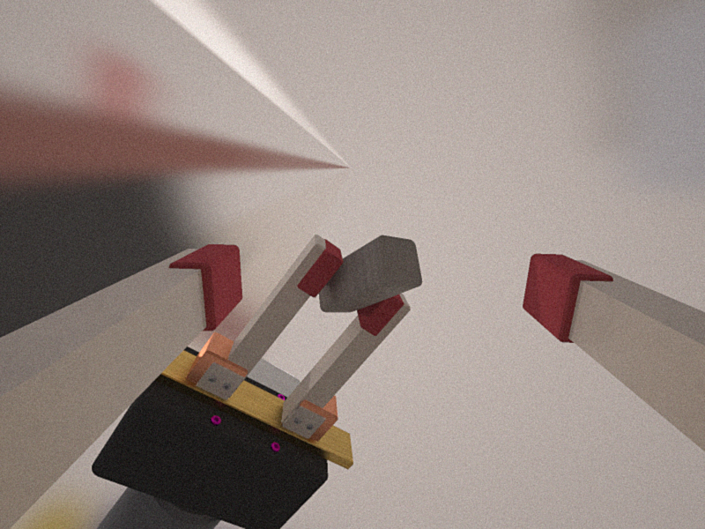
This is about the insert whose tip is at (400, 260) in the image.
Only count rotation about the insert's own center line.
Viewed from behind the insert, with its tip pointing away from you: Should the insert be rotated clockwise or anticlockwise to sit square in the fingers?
Anticlockwise

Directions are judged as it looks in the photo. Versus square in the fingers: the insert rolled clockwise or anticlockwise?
Anticlockwise

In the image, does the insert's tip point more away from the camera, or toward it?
Toward
